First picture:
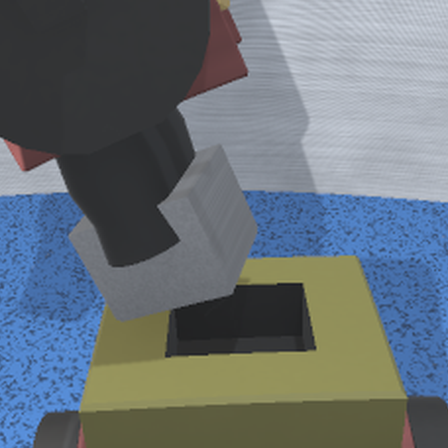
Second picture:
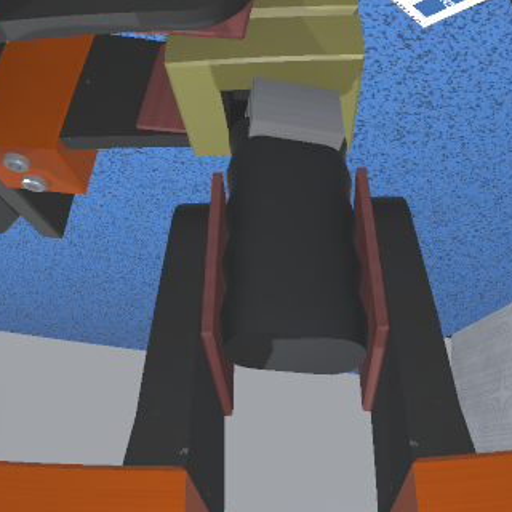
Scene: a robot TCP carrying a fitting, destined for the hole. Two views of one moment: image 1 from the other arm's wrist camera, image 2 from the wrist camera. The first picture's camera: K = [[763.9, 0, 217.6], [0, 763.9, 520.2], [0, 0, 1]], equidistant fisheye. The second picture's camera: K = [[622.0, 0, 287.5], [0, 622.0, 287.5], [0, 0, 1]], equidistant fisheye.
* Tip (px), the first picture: (191, 276)
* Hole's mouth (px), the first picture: (239, 316)
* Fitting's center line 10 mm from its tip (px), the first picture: (136, 168)
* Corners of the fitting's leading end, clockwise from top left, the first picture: (157, 261), (256, 234), (232, 294), (122, 321)
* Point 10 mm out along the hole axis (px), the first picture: (233, 198)
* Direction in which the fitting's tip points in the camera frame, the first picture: [0.39, 0.66, 0.65]
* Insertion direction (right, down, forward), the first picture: [0.06, 0.71, 0.70]
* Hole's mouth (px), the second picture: (268, 112)
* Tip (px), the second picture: (287, 114)
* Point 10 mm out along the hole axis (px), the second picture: (270, 183)
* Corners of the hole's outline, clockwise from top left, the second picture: (219, 90), (313, 86), (311, 133), (229, 136)
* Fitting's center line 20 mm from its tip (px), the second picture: (291, 243)
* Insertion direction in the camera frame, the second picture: [-0.03, -0.96, 0.28]
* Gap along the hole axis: 2.6 mm
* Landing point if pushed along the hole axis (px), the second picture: (286, 96)
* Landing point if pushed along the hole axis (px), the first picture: (193, 304)

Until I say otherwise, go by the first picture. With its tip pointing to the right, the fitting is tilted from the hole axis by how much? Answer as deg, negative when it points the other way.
19.6

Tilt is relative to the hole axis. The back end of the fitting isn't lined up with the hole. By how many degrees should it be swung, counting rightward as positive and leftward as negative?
+19.6°

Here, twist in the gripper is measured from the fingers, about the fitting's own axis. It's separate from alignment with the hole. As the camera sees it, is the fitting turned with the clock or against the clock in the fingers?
with

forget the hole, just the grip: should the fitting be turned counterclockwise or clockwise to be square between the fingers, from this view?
counterclockwise

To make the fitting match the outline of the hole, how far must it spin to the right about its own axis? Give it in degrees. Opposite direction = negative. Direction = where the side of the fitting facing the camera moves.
14.3

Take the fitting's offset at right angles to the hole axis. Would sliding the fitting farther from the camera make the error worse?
Yes

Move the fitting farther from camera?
No

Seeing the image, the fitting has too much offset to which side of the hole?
The left

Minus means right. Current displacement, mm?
3.5 mm

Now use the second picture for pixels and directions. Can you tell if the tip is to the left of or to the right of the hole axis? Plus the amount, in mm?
Right, 2.3 mm

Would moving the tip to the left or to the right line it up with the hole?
Left
